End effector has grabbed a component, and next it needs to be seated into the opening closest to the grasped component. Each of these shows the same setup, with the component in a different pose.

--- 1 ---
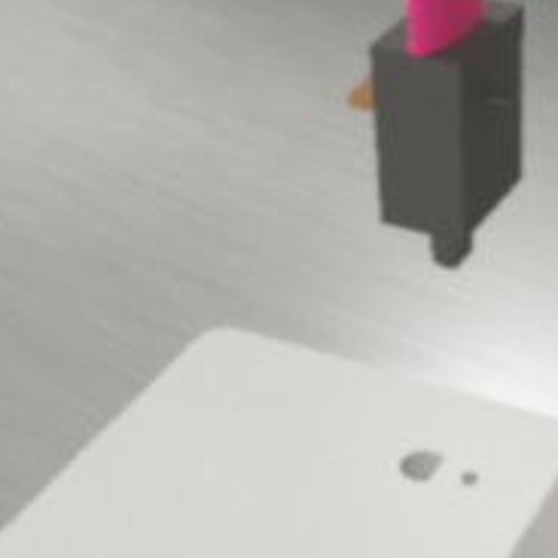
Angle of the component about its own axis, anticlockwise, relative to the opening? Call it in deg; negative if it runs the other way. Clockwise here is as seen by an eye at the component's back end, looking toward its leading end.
-2
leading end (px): (454, 257)

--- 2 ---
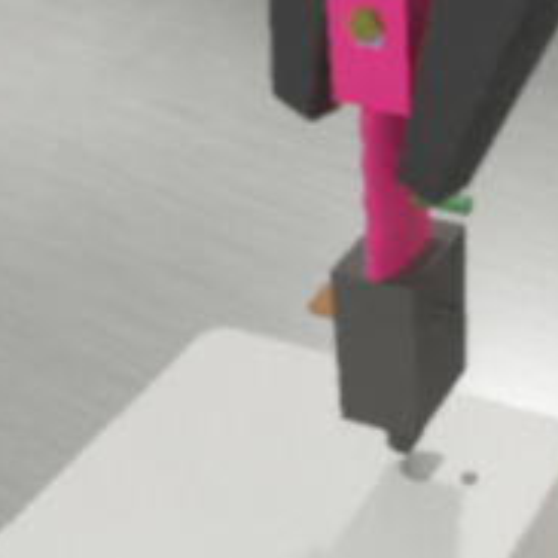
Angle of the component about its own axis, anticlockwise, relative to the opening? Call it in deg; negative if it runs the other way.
1
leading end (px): (406, 441)

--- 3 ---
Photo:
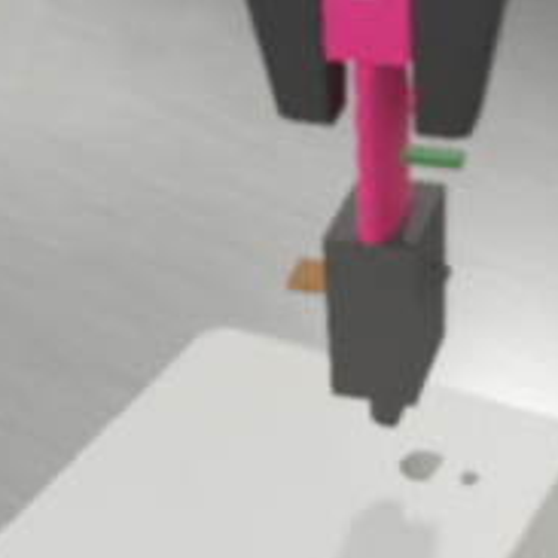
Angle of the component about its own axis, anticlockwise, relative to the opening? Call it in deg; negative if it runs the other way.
12
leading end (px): (391, 415)

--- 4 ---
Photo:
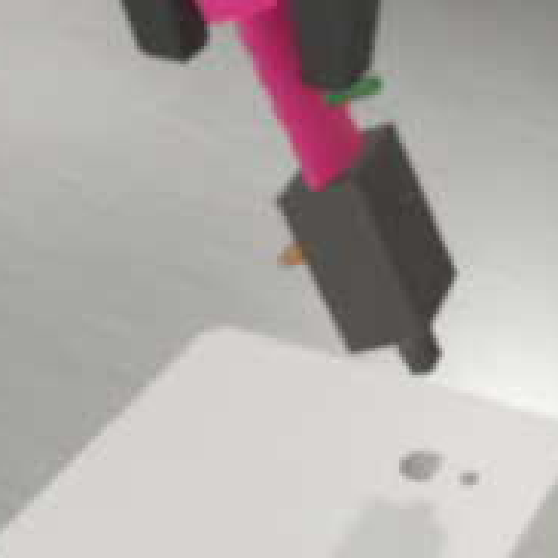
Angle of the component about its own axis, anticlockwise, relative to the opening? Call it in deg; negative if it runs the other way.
10
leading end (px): (428, 365)

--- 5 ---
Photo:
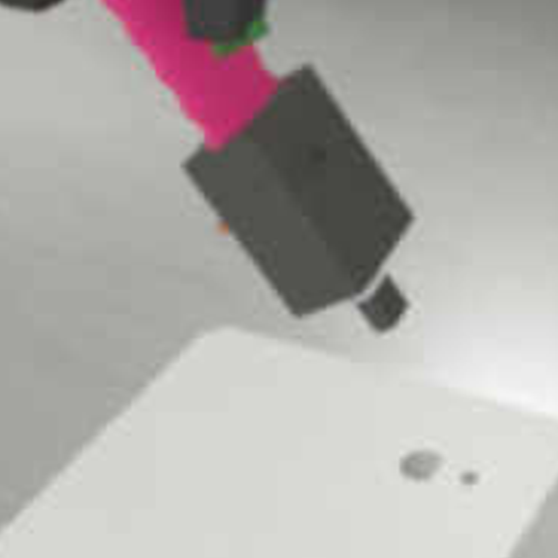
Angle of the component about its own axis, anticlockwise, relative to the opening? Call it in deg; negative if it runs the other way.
3
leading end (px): (393, 319)
